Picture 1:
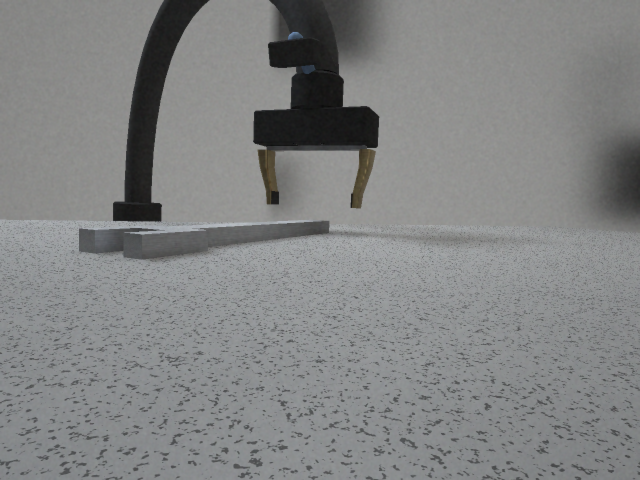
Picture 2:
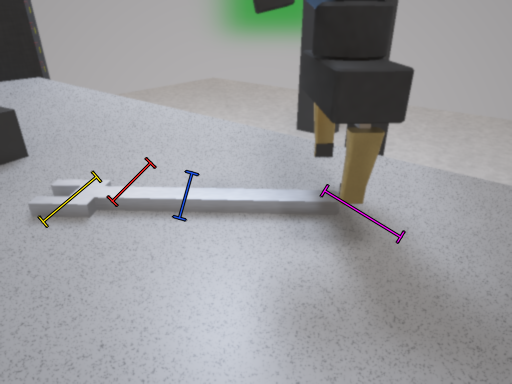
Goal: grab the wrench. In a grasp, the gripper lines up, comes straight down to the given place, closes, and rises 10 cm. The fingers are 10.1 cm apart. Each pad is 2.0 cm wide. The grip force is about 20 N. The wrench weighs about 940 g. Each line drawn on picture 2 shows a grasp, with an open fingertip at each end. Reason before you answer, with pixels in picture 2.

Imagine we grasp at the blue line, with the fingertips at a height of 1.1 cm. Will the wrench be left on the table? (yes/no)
Open fingertips: [191, 173] and [179, 218]
Way in: clear.
The fingers overlap it by 0.4 cm from their tips.
Width at the pads: 2.5 cm
Once gripped, the pads press on it head-on.
Weight: about 940 g
Center of mass: [176, 199], 0.9 cm horizontally from the middle of where it's gripped
The pads can hold that.
Answer: no
